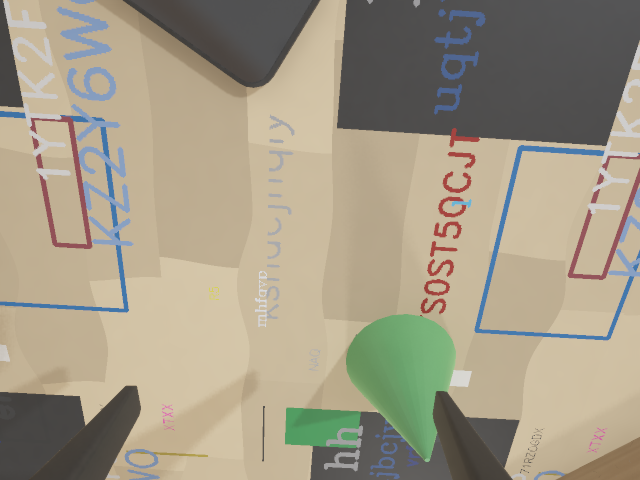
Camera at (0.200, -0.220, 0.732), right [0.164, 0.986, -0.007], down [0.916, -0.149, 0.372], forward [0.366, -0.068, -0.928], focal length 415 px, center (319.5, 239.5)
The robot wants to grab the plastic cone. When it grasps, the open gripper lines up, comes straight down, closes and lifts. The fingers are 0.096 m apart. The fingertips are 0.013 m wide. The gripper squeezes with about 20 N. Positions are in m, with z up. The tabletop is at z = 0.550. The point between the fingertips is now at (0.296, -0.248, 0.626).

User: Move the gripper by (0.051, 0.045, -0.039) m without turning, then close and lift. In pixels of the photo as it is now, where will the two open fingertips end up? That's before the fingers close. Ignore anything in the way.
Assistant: (306, 410) and (519, 414)

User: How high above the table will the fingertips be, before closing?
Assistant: 0.037 m

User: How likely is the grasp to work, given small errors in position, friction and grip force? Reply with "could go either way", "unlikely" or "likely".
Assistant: likely
